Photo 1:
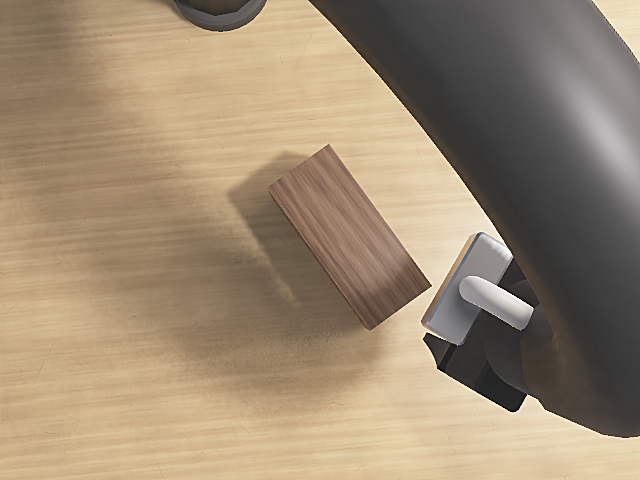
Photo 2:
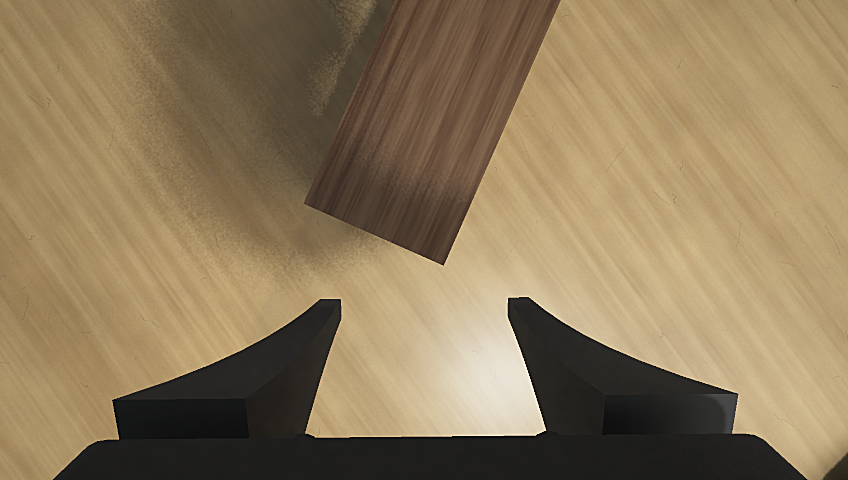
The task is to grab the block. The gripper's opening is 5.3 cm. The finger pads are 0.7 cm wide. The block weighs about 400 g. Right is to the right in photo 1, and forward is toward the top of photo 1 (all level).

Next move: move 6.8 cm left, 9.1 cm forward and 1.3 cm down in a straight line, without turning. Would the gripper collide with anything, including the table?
No.
